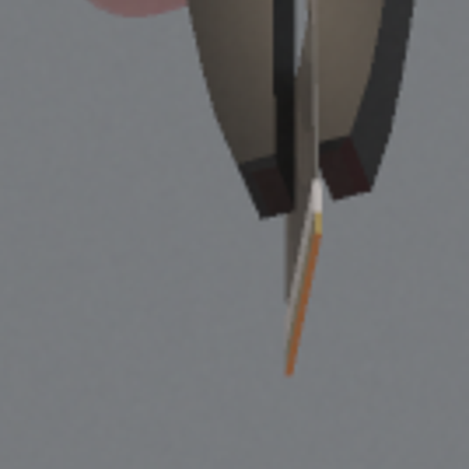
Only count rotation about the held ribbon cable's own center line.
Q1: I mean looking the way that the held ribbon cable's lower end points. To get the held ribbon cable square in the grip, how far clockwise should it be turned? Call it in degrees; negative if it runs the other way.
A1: +27

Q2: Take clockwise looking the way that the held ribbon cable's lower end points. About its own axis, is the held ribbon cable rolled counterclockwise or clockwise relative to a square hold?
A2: counterclockwise

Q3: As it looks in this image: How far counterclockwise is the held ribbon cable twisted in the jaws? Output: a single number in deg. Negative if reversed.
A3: -27
